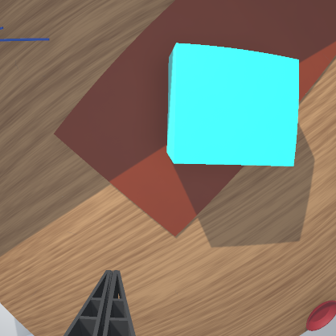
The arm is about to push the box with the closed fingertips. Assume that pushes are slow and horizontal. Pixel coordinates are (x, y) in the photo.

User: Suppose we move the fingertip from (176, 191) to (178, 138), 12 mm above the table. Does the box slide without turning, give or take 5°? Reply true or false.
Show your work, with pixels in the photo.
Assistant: In the photo, it goes mostly up.
The center of mass is at (230, 107). Projected to the push's height, it's at (224, 107).
The push's line passes left of the center of mass.
Pushing up, left of the center of mass, turns it clockwise.
Answer: false
